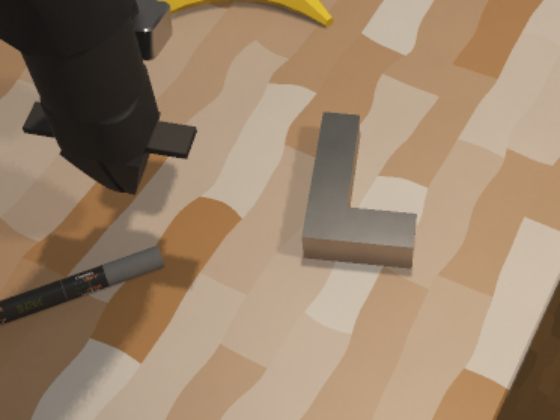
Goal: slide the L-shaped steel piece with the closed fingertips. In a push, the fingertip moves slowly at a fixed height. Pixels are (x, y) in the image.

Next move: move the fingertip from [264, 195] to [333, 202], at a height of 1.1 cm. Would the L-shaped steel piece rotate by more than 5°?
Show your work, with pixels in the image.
In the image, it goes mostly right.
The center of mass is at [346, 200].
The push's line passes through the center of mass.
Pushing right, through the center of mass, slides it with almost no turn.
Answer: No
